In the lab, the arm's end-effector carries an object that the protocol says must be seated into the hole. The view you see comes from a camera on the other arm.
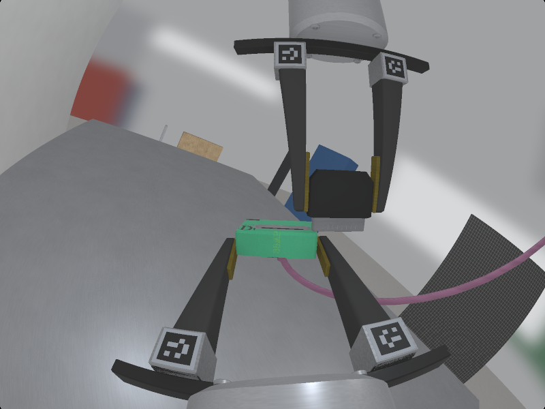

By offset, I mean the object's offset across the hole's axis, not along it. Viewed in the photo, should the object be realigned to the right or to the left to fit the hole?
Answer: Left
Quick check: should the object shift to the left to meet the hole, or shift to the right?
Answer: It should shift to the left.
